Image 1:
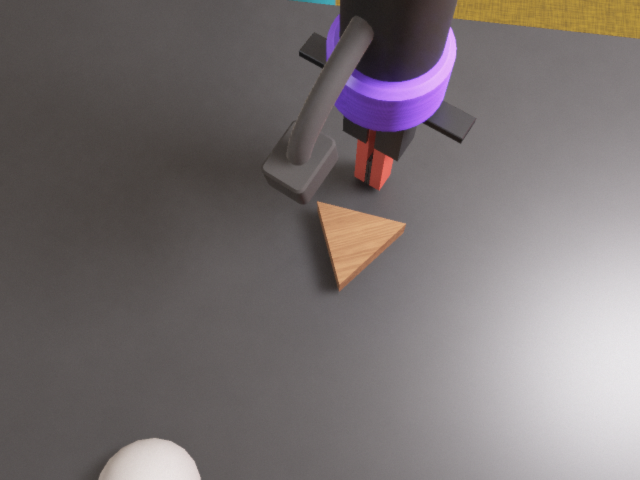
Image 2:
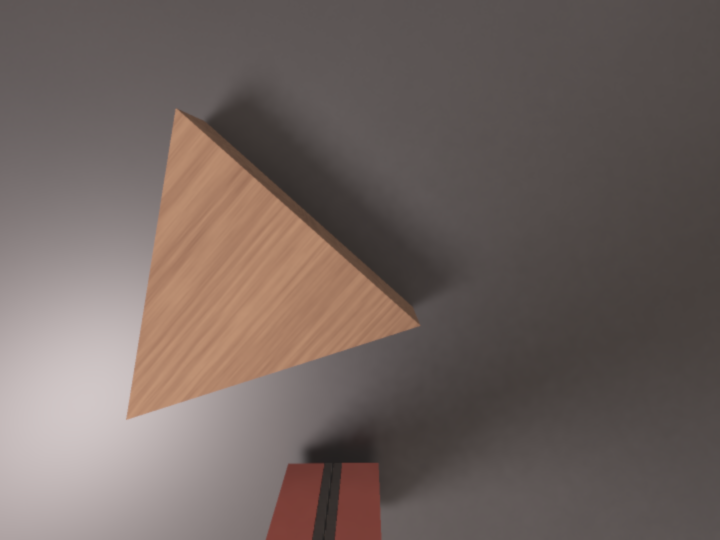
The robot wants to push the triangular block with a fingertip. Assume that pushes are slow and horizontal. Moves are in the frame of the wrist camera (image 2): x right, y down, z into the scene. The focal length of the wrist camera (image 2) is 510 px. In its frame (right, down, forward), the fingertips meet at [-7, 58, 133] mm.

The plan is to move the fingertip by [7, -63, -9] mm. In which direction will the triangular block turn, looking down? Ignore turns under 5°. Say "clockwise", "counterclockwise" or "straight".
counterclockwise

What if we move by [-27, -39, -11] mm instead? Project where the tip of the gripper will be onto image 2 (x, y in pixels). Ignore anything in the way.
[220, 348]
